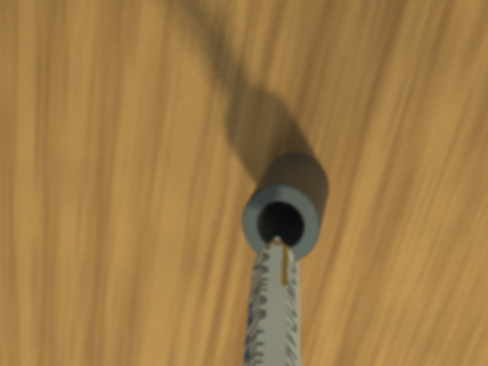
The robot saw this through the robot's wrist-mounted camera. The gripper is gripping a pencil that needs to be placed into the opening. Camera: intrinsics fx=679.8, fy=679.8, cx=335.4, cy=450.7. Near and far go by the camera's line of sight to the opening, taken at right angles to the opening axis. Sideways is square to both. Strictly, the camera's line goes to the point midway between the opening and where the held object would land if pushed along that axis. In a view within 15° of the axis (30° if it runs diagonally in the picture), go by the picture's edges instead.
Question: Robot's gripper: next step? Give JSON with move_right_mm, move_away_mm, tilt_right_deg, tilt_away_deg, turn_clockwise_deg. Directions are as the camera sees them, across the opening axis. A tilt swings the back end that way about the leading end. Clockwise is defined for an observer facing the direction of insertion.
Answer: {"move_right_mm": -0.4, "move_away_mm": 0.0, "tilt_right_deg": -8, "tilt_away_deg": -3, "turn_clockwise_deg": 0}

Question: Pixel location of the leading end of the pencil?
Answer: (276, 239)

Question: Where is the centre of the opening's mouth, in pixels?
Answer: (280, 225)

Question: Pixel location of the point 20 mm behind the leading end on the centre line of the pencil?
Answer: (275, 280)

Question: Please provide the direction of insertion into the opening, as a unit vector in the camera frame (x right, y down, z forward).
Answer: [0.06, -0.57, 0.82]

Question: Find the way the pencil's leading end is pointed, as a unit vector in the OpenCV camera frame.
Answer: [-0.05, -0.66, 0.75]

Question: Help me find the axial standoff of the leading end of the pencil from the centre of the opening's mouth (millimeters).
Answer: 10.0 mm

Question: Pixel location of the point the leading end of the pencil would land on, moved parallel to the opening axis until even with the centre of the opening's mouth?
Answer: (282, 226)

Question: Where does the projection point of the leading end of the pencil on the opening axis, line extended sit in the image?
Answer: (275, 238)
